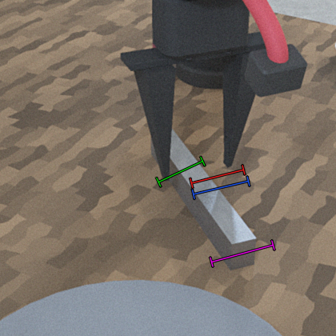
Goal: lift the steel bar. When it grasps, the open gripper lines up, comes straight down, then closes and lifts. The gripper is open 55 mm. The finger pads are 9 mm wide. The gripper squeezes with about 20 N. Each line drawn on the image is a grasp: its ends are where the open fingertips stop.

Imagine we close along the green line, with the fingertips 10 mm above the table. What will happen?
It swings in the fingers, since they grip too far from its center of mass.
